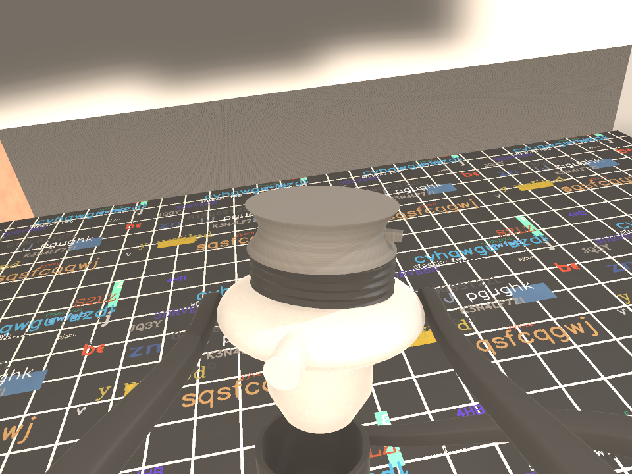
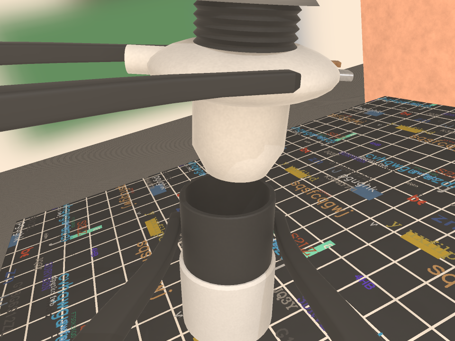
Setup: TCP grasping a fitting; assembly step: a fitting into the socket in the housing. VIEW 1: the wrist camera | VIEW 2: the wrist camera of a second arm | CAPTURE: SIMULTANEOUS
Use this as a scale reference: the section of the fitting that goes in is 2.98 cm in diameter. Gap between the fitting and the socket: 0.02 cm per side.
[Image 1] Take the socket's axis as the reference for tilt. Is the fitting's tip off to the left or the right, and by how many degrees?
The left, 2°

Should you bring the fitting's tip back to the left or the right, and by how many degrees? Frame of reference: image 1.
The right, 2°

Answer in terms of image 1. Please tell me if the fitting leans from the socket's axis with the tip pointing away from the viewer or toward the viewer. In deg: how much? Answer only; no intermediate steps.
toward, 2°

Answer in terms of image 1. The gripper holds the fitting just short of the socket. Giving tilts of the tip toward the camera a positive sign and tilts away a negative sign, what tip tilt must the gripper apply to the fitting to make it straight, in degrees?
-2°

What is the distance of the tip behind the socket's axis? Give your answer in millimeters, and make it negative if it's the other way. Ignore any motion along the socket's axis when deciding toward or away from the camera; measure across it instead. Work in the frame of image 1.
2.5

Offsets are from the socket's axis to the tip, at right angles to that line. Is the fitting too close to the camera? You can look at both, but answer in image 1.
No.
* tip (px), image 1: (319, 408)
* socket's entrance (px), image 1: (312, 442)
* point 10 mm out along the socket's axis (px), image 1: (311, 415)
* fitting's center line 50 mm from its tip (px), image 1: (321, 246)
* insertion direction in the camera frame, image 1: [0.02, 0.93, 0.36]
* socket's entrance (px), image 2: (227, 192)
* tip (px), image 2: (236, 167)
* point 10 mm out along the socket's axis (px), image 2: (227, 166)
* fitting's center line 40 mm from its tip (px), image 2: (244, 41)
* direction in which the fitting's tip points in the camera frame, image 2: [-0.05, 0.90, 0.44]
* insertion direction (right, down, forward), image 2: [0.00, 0.91, 0.42]
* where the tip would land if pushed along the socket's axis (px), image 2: (236, 194)
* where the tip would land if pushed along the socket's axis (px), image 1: (320, 436)

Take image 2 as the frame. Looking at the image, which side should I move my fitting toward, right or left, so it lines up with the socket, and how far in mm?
Left, 3.1 mm
